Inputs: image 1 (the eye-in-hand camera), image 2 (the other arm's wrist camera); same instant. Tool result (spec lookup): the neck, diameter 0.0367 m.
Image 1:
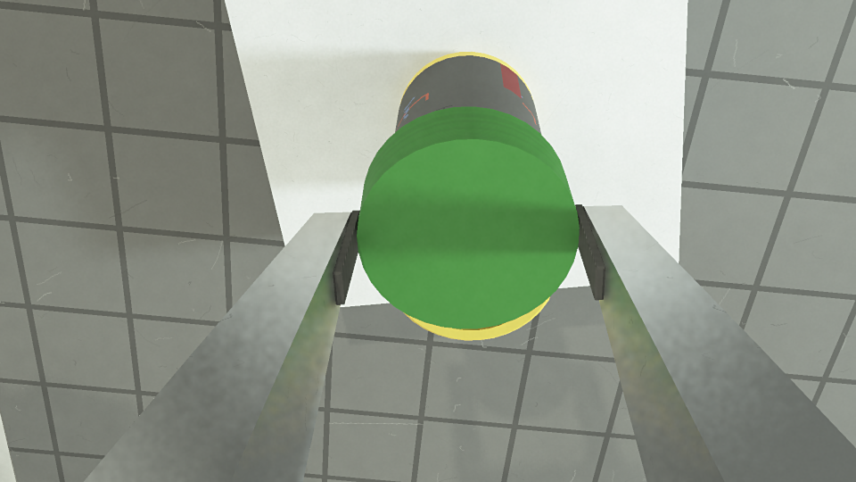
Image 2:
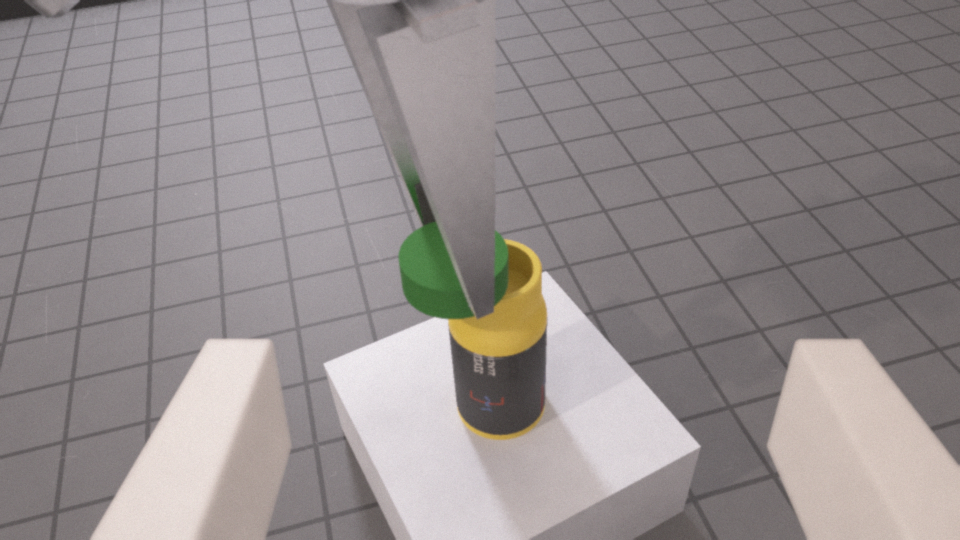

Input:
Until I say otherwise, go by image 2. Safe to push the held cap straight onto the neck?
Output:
Not yet. Move the held cap 16 mm to the right and 7 mm away from the viewer. Then slide it straight on.
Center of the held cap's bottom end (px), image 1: [465, 201]
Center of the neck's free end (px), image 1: [471, 273]
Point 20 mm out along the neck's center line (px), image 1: [472, 329]
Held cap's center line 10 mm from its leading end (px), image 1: [466, 227]
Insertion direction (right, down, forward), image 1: [0.03, -0.50, 0.86]
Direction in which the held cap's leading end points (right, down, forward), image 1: [0.01, -0.52, 0.85]
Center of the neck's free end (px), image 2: [495, 268]
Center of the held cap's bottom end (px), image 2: [455, 282]
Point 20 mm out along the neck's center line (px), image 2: [494, 230]
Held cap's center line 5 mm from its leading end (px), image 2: [454, 272]
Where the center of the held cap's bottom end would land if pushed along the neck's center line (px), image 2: [455, 283]
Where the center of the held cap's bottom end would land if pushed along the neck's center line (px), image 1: [465, 199]
